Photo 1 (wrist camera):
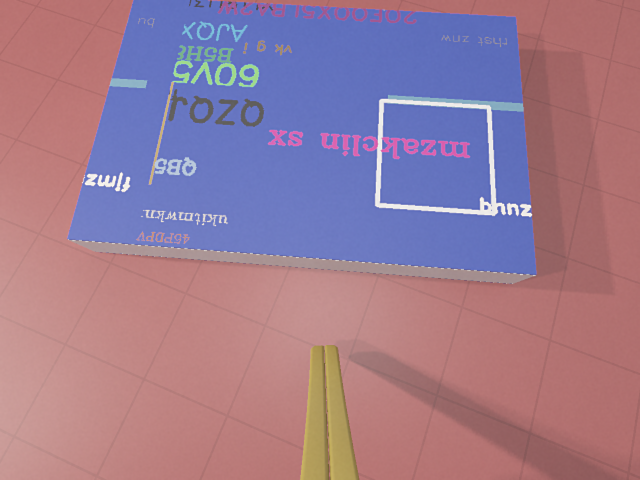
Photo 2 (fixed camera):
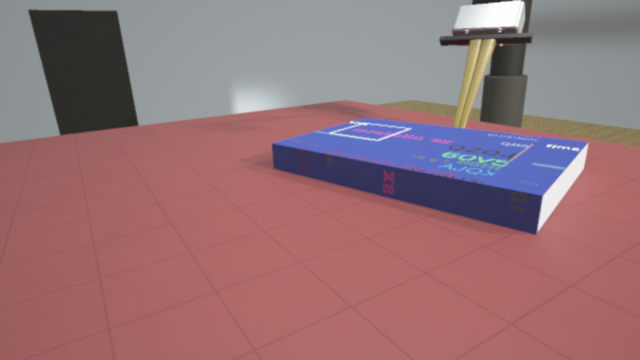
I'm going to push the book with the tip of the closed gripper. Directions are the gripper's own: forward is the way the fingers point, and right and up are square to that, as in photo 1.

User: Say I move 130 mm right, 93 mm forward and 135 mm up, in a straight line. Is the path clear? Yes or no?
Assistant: No

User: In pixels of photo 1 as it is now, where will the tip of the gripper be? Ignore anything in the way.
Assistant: [562, 11]
